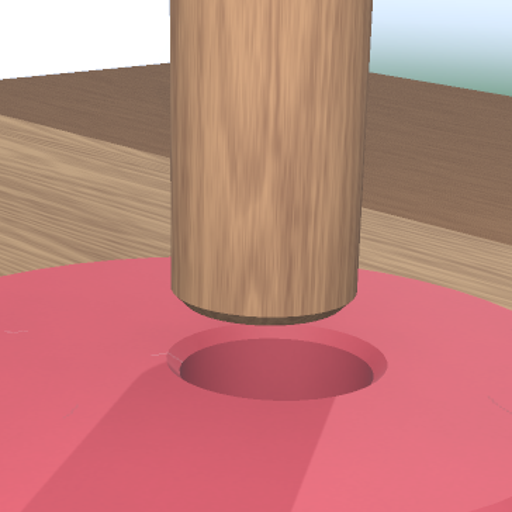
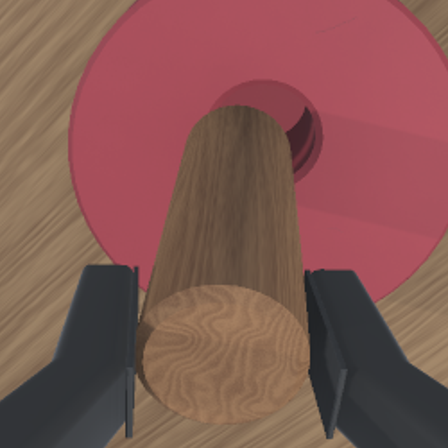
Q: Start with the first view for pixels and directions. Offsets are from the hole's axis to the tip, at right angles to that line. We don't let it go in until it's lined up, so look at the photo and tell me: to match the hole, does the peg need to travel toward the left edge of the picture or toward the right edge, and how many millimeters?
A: Toward the right edge, 2 mm
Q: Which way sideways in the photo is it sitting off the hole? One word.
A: left
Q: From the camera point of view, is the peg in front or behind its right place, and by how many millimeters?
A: Behind, 7 mm
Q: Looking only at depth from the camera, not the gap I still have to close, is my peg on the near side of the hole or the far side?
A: It's on the far side.
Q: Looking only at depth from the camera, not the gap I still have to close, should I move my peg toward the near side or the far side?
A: Toward the near side.
